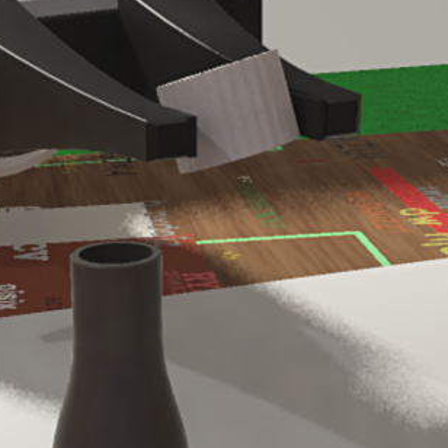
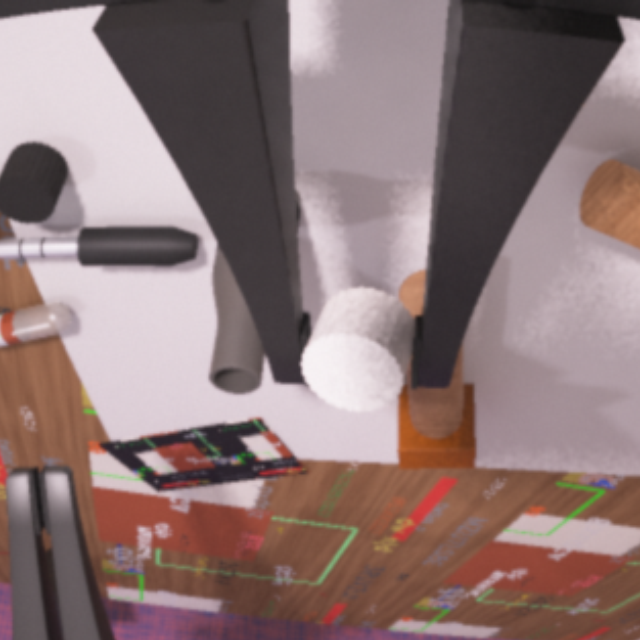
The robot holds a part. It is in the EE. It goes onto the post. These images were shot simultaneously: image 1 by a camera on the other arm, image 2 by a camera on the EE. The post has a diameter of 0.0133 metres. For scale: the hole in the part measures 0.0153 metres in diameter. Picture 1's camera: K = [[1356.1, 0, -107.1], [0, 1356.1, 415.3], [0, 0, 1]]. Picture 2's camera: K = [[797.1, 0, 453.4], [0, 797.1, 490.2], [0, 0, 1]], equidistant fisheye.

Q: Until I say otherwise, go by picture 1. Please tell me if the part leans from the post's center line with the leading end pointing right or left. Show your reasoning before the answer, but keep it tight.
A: Leading end at [239, 154]
10 mm back along its center line: [223, 96]
If it were straight, that would be at [240, 95]
The difference has a component of 16.3 px left
At about 6.19 px/mm, that's 16.3 / 6.19 = 2.6 mm
Its back end leans asin(2.6 / 10) = 15° that way, so its leading end points right
Answer: Right
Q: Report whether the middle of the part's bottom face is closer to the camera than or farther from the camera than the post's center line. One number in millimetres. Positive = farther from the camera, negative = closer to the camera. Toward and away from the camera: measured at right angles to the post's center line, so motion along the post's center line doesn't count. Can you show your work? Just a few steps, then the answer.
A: Picture 1: leading end at [239, 154], post at [115, 253]
Picture 2: leading end at [368, 327], post at [235, 380]
Let g be the gap along the axis, d the offset away from picture 1's camera, and s the offset to the right in picture 1
s ≈ 19.0 mm
In picture 1 it looks 15.6 mm out along the axis: 0.96 g + 0.28 d - 0.01 s = 15.6
In picture 2 it looks -14.9 mm out along the axis: 0.85 g - 0.52 d + 0.09 s = -14.9
Solving: g = 4.8 mm, d = 39.8 mm
Answer: 39.8
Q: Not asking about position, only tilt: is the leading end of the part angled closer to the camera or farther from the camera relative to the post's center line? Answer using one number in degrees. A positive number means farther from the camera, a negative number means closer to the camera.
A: -9
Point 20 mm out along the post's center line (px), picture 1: [112, 116]
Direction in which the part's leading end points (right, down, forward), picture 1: [0.31, 0.94, 0.17]
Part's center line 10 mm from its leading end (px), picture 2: [357, 358]
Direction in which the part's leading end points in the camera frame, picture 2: [0.15, -0.76, 0.64]
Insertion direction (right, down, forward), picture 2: [-0.01, -0.91, 0.42]
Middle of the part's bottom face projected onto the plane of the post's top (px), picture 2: [369, 308]
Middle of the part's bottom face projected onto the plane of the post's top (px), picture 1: [238, 182]
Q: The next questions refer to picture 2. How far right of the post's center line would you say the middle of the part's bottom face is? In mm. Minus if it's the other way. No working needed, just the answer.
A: 28.6
